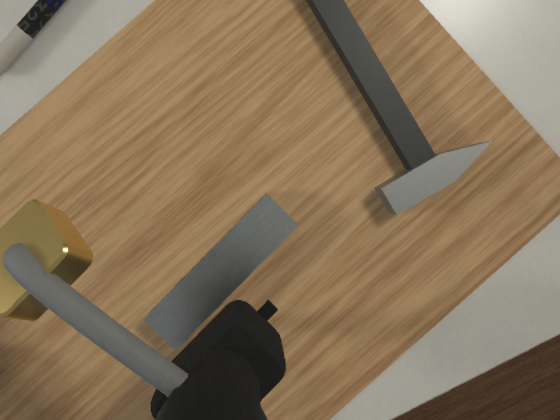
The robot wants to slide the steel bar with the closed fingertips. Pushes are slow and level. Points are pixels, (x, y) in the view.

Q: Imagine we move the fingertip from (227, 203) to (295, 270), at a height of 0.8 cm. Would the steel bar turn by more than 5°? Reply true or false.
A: true
